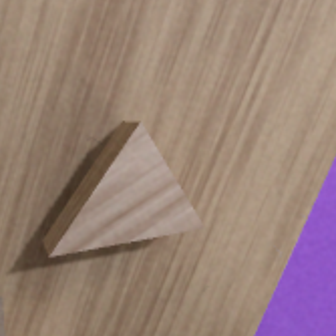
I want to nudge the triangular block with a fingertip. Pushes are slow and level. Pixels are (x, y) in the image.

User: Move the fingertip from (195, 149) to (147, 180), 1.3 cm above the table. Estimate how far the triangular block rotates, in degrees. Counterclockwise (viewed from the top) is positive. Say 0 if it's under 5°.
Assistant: 0
